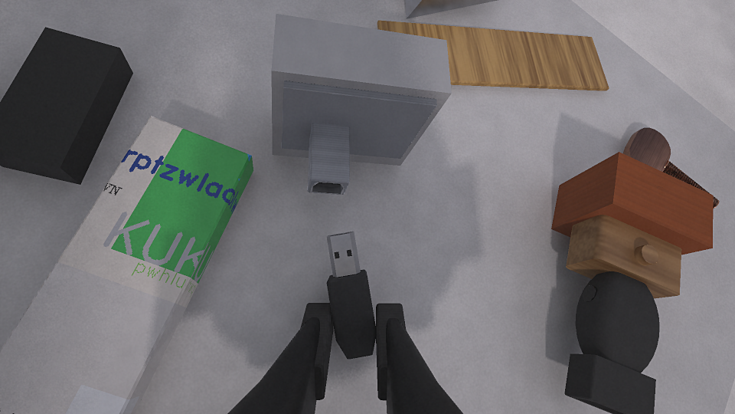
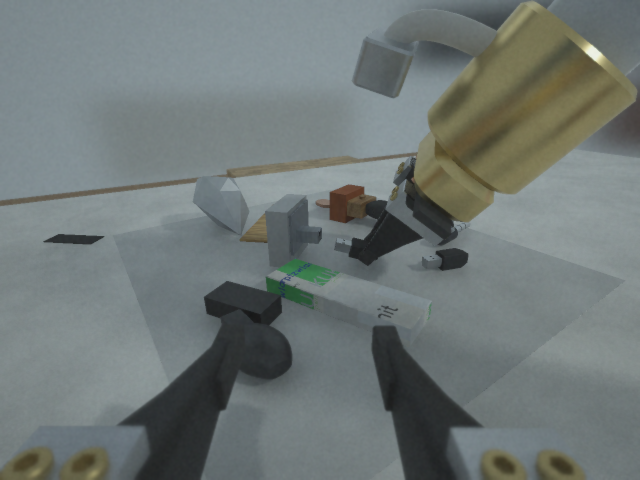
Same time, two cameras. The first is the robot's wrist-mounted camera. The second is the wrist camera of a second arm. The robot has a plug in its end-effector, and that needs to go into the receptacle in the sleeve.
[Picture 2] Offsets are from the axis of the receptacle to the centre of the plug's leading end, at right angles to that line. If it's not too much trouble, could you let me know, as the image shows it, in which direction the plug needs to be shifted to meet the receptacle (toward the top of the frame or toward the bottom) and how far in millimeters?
Toward the top of the frame, 5 mm
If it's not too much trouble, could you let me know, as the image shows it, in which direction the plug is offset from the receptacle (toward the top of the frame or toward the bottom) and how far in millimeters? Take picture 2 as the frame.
Toward the bottom of the frame, 5 mm
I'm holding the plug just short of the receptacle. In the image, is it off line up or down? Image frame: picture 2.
down
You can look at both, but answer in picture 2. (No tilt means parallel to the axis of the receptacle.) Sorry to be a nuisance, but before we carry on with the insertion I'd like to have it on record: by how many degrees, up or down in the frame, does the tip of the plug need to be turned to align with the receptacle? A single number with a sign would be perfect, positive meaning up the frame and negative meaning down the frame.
-8°
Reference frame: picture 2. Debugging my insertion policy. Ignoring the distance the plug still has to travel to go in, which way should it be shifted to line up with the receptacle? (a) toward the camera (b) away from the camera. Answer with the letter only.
a
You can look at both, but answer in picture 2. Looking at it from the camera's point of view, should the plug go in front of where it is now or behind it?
front
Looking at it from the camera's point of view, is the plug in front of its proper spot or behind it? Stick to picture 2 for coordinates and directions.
behind
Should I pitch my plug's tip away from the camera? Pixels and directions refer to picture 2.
Yes.
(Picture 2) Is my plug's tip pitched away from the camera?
No.
